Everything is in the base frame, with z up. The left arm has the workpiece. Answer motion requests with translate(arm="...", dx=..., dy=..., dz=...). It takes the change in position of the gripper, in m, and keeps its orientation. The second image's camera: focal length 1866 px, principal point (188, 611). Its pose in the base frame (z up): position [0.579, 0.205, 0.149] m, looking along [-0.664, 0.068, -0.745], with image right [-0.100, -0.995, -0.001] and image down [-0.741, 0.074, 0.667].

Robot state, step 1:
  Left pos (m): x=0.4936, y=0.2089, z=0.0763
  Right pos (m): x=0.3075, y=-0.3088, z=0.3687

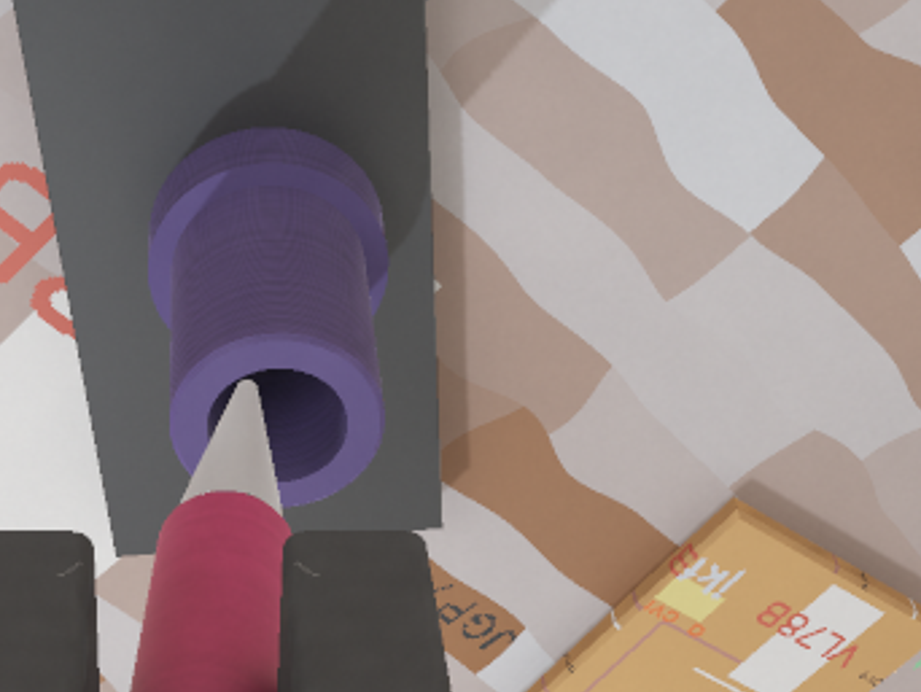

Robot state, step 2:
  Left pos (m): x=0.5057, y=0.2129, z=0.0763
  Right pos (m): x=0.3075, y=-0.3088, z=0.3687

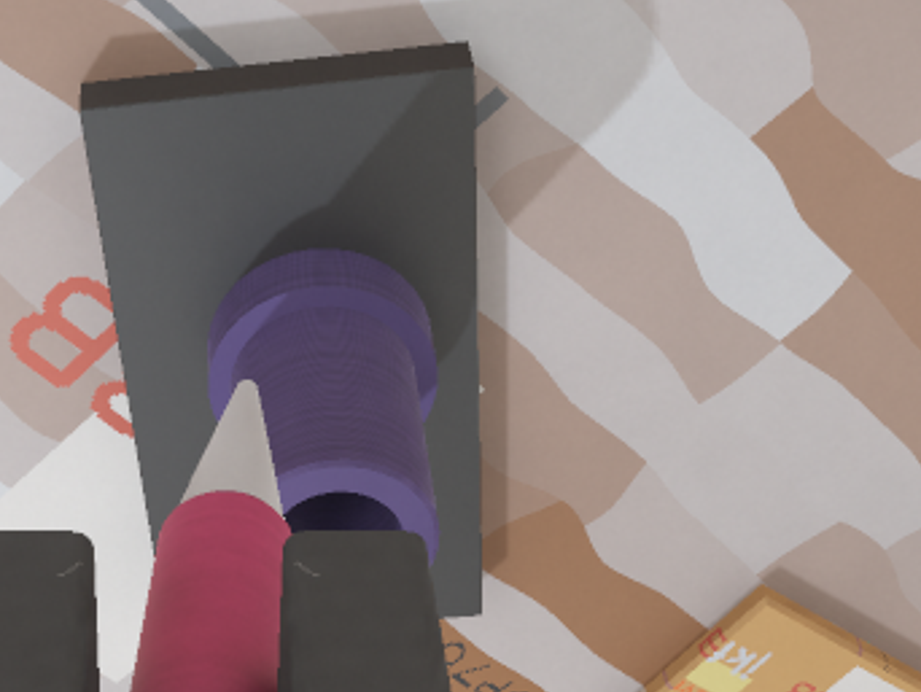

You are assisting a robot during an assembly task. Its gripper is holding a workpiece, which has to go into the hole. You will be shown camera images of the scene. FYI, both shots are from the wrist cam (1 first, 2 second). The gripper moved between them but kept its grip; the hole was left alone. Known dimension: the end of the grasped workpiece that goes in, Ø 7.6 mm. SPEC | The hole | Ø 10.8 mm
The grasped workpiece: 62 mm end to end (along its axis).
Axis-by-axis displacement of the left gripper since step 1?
x=0.0121, y=0.0040, z=0.0000
